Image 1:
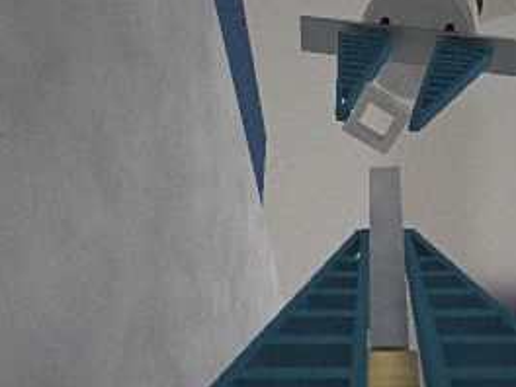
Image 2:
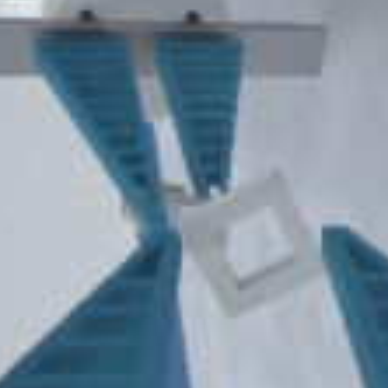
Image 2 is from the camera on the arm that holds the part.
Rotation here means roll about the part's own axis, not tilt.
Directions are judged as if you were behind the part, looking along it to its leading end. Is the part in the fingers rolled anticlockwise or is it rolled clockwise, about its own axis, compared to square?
anticlockwise
